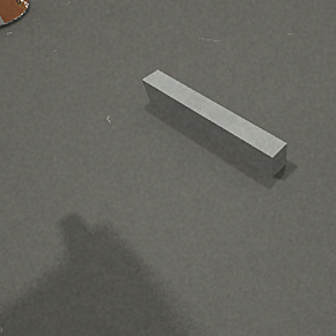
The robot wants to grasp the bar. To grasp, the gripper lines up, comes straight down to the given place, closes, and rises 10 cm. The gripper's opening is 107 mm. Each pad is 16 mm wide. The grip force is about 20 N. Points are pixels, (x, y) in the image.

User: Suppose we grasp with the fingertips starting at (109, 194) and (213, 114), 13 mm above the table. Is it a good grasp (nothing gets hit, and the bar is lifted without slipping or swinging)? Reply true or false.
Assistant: false
